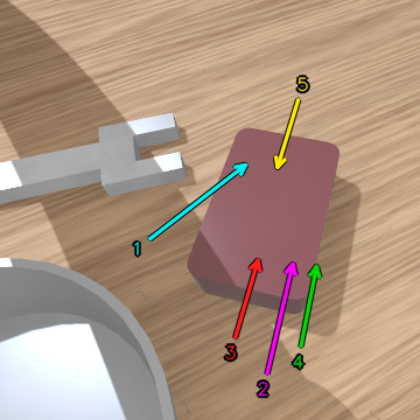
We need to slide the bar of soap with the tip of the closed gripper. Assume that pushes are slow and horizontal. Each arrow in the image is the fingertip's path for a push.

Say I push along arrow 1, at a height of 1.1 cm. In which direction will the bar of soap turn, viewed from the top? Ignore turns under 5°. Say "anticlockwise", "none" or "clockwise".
clockwise
